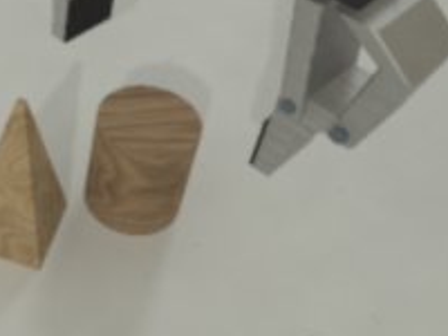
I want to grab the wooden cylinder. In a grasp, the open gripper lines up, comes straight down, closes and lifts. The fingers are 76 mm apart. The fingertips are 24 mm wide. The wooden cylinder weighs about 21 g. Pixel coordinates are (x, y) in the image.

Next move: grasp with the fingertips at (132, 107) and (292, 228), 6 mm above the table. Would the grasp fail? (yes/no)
yes
